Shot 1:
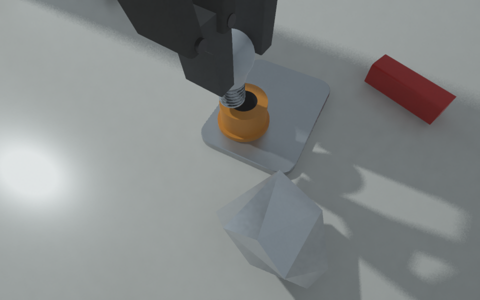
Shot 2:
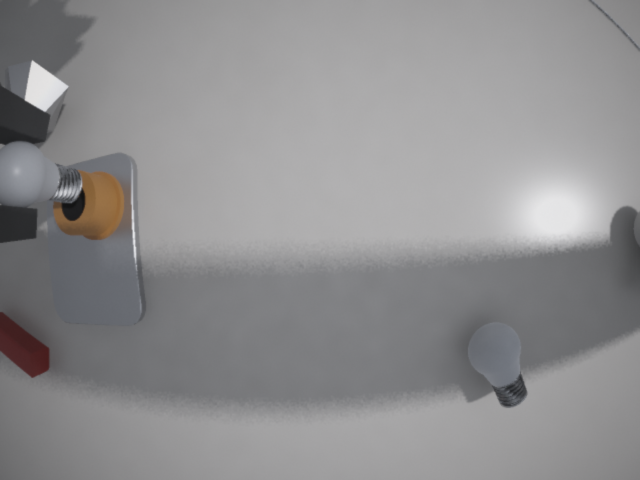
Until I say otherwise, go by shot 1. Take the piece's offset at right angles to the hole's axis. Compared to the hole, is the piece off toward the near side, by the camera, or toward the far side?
Toward the near side, 3 mm.
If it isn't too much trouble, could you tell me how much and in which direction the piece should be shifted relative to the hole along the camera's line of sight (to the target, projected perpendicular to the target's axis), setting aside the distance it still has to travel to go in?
3 mm away from the camera
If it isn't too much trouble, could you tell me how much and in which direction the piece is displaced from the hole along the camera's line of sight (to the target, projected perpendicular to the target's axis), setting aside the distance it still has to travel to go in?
3 mm toward the camera
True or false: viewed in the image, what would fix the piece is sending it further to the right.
True
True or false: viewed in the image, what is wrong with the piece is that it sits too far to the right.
False
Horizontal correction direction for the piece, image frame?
right
